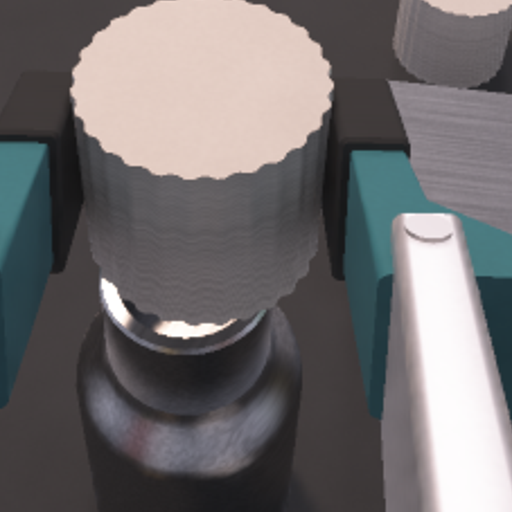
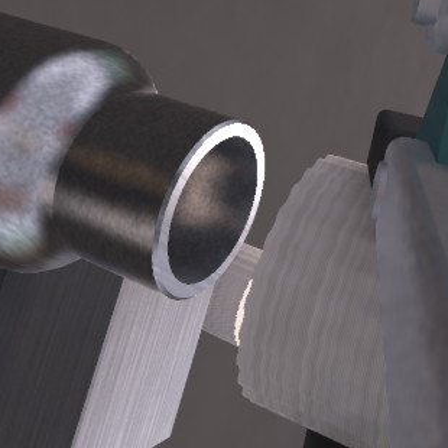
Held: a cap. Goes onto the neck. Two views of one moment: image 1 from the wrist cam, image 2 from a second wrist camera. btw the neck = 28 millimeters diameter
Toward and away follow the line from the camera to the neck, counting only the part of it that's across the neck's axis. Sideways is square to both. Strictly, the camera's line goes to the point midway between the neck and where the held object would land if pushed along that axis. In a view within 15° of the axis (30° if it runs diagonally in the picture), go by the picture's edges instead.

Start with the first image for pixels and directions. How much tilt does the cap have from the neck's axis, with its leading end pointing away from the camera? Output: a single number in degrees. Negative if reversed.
-2
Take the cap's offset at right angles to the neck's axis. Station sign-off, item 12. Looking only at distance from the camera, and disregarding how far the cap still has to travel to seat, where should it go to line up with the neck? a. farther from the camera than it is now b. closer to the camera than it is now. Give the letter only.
a
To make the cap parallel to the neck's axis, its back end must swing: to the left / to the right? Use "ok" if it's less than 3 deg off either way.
ok
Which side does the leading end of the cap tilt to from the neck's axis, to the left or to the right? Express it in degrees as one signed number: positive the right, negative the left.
0
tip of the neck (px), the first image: (187, 270)
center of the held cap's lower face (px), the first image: (204, 224)
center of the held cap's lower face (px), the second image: (301, 271)
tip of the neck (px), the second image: (217, 208)
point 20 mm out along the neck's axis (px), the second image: (332, 252)
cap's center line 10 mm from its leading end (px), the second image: (367, 296)
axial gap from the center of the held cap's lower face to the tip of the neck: 17.3 mm
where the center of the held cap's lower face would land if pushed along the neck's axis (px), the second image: (200, 231)
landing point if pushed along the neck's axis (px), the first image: (204, 290)
